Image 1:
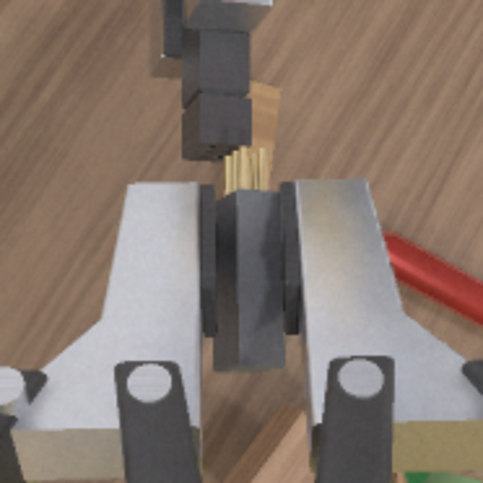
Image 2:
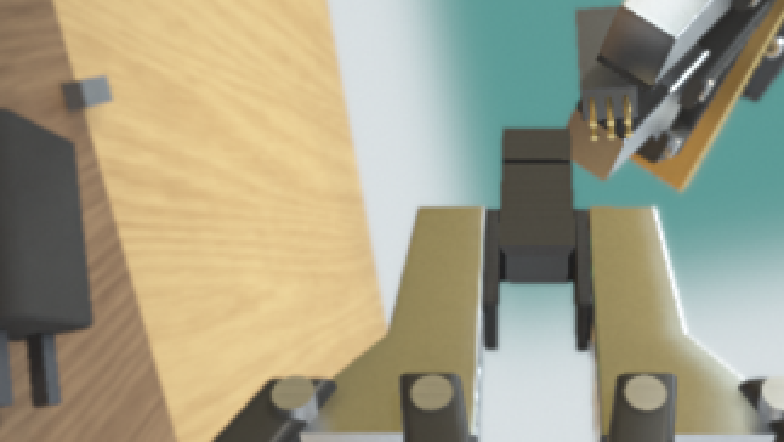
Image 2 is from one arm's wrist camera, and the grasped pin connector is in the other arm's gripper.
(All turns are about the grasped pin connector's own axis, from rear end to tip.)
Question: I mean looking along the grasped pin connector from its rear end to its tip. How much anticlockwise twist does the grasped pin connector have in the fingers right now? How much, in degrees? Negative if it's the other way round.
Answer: -23
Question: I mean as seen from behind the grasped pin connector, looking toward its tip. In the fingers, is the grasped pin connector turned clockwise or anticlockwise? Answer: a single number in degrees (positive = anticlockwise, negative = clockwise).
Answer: -23
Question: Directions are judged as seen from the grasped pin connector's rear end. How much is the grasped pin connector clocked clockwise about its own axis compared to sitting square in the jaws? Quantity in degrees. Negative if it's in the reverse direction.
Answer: 23
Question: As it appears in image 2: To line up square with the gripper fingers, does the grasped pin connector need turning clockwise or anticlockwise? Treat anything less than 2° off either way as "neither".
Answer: Clockwise
